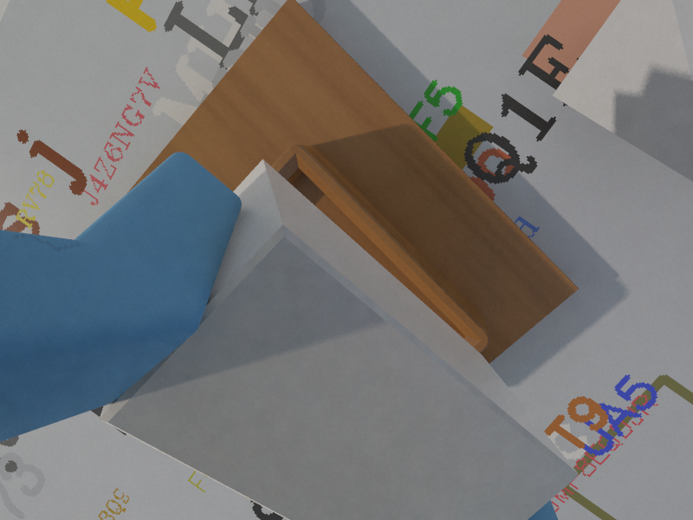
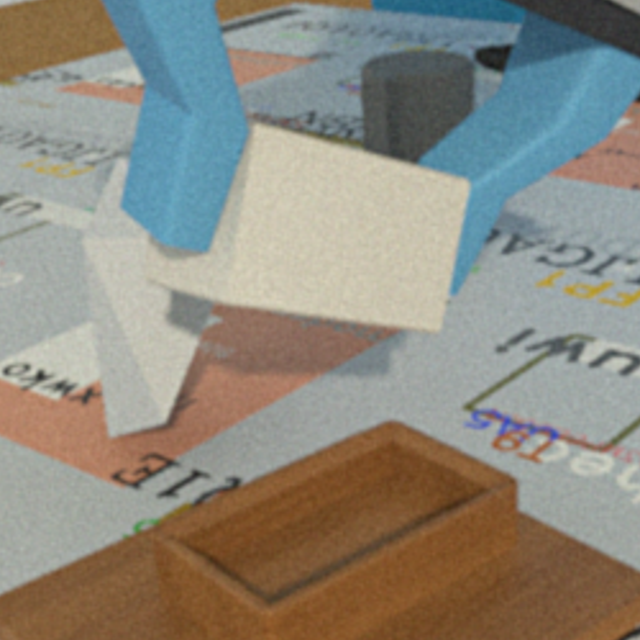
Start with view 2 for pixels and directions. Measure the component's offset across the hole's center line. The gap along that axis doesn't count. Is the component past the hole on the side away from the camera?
Yes

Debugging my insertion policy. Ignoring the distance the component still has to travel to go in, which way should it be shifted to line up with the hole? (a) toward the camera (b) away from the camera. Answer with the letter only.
a

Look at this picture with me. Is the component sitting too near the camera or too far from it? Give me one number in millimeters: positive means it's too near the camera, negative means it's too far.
-5 mm

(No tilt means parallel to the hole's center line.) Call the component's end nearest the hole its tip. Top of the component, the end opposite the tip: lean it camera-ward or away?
Camera-ward

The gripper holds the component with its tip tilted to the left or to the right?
The tip is tilted to the left.

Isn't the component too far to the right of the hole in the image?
No

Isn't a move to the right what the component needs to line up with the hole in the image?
Yes

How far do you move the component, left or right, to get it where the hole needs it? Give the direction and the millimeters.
4 mm right
